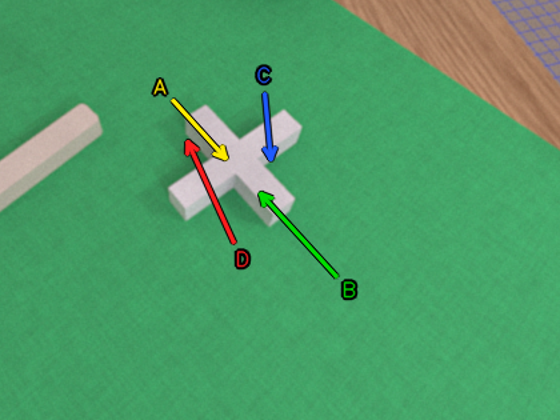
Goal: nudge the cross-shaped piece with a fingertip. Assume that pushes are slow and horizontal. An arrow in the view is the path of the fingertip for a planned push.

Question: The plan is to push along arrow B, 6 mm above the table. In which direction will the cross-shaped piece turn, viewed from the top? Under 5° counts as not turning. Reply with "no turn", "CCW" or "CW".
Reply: no turn
